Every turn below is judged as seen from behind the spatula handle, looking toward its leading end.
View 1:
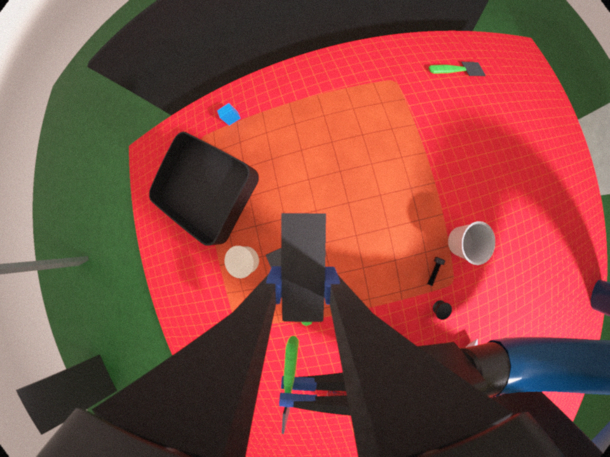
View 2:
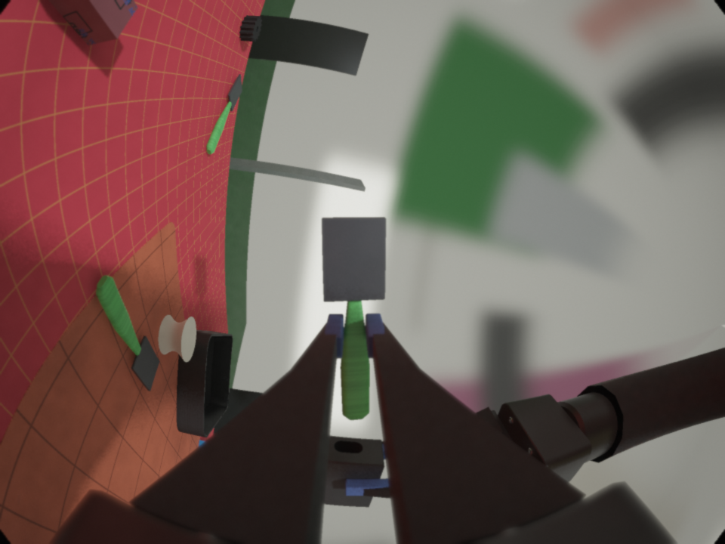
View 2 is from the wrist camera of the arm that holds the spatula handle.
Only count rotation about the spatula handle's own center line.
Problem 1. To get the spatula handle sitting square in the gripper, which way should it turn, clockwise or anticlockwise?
clockwise
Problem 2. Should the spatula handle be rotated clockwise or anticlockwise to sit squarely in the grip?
clockwise
